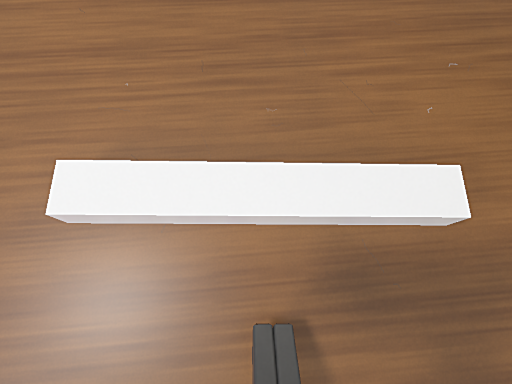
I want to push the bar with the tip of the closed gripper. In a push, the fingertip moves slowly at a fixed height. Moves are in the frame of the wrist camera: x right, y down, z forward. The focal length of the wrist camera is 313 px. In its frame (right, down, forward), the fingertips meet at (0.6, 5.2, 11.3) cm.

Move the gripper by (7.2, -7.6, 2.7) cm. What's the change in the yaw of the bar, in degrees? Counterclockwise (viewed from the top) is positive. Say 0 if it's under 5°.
20
